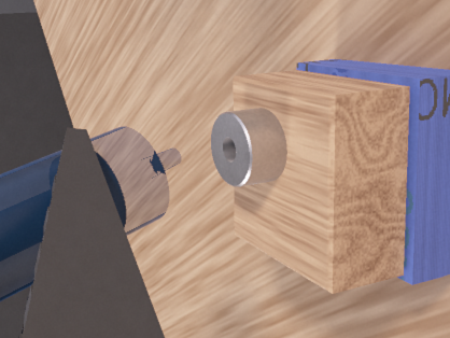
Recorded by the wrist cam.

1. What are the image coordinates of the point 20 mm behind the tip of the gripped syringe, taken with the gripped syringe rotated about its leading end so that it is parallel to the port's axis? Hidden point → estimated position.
[94, 167]
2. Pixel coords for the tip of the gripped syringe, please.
[175, 155]
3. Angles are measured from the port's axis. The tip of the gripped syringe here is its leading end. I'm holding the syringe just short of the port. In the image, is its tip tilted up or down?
Up
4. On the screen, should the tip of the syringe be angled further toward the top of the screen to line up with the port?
No
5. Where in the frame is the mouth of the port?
[229, 149]
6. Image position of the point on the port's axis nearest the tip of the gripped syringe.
[185, 155]
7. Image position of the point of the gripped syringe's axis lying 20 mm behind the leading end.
[106, 187]
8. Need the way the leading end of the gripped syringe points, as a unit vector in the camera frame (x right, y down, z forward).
[0.79, -0.29, 0.54]
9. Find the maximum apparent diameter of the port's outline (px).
25
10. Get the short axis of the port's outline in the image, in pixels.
13
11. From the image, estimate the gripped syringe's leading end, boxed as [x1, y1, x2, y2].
[170, 147, 181, 163]
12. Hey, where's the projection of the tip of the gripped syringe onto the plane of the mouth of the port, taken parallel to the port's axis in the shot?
[218, 149]
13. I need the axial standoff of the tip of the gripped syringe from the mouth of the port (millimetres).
11.4
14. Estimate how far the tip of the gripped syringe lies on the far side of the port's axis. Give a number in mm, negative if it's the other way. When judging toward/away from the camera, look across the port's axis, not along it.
4.9
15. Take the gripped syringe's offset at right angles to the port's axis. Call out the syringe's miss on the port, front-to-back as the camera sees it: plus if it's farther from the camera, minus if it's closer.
+4.9 mm
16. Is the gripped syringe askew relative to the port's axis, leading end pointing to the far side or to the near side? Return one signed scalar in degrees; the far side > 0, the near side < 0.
10
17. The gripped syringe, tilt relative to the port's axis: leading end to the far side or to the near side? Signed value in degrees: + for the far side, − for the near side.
10
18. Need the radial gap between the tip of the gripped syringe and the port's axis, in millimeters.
4.9
